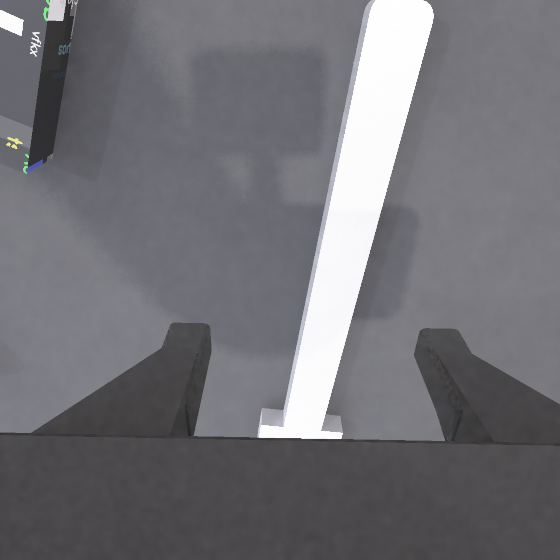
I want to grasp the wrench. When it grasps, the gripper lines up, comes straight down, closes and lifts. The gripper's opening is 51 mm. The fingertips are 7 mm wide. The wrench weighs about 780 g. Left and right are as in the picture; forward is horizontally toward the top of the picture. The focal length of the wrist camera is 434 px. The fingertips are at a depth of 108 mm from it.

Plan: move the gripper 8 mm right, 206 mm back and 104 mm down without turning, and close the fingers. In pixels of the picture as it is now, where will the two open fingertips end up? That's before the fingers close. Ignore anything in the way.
(267, 478) and (340, 479)

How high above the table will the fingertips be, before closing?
7 mm

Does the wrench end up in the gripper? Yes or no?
No

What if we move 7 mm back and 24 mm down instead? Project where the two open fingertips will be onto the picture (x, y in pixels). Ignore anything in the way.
(223, 306) and (391, 310)

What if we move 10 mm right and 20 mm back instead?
(254, 397) and (441, 401)

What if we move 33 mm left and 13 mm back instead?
(88, 376) and (282, 380)

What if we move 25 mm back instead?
(218, 409) and (401, 412)

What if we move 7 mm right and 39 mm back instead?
(246, 444) and (418, 447)

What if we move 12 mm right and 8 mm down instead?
(260, 320) and (453, 324)

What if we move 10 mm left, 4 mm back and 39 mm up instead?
(126, 494) and (416, 499)

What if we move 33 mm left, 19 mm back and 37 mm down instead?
(133, 314) and (281, 317)
